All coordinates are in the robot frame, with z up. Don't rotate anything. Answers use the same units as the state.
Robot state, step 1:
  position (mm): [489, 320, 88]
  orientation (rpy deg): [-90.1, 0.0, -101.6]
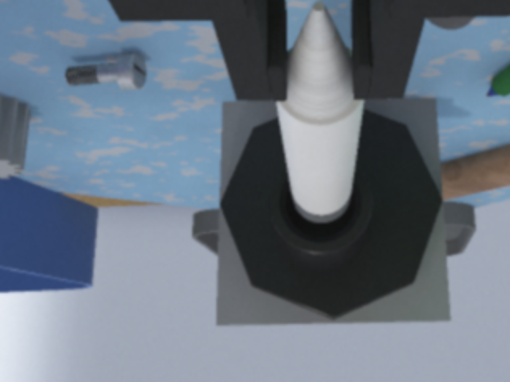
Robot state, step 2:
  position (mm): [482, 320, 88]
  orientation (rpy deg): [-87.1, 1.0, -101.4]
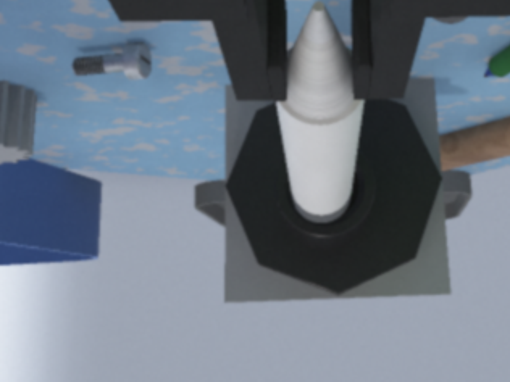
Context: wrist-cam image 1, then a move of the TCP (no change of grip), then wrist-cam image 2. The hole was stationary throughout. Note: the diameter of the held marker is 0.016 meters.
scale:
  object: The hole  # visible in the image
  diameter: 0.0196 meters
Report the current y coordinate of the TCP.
320 mm
